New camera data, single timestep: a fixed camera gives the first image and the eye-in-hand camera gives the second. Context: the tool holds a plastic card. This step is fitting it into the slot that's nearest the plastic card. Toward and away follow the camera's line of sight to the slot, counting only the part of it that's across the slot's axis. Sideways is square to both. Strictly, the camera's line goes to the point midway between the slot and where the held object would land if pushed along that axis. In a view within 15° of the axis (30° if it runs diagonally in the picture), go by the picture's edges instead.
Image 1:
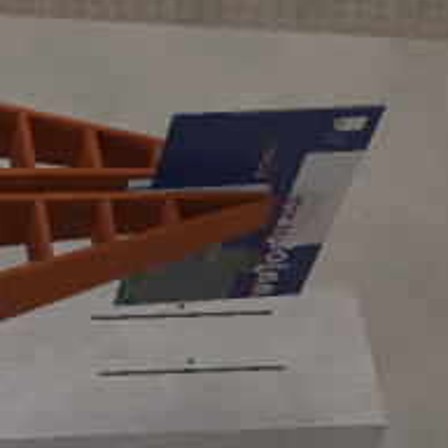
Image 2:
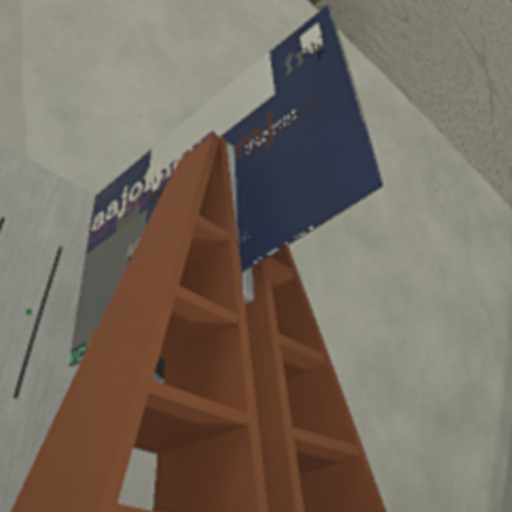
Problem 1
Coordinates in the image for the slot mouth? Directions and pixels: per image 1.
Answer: [192, 370]

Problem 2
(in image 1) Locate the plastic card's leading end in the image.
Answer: [206, 299]

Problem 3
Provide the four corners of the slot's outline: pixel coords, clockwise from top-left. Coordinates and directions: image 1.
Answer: [102, 372], [280, 365], [281, 369], [102, 376]

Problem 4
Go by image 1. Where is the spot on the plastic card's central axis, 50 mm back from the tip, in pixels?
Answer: [247, 195]

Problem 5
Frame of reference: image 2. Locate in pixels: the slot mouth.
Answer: [39, 317]

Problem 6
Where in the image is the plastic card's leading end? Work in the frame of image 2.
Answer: [83, 273]

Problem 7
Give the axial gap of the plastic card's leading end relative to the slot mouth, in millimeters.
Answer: 32 mm

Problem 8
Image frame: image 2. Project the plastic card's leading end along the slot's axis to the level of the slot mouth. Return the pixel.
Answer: [38, 316]

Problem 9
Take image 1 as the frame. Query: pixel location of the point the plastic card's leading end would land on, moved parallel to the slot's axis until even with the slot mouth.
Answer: [192, 370]

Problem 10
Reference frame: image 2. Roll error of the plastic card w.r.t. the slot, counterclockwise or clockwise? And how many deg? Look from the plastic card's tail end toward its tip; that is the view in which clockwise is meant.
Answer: Counterclockwise, 5°

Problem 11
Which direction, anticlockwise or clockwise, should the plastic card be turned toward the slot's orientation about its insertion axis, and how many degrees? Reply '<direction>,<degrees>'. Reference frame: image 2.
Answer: clockwise,5

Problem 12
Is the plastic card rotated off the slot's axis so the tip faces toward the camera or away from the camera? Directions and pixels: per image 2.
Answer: Toward

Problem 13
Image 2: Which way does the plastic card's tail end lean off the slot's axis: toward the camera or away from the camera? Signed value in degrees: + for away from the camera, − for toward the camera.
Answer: 7

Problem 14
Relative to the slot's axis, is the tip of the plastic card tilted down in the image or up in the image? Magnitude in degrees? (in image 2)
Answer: Up, 5°

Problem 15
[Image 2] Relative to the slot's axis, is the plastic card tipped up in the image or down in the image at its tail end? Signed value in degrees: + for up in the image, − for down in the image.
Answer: -5

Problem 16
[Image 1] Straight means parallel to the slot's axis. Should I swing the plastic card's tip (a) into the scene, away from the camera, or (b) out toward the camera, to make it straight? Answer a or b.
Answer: b
